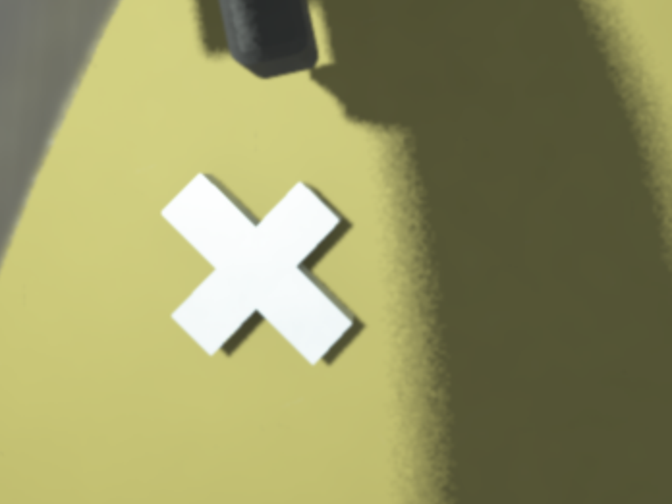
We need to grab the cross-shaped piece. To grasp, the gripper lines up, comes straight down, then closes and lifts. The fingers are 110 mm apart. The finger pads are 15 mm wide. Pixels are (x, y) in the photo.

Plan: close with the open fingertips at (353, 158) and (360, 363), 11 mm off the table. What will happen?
A finger catches its edge, and pushes it aside.
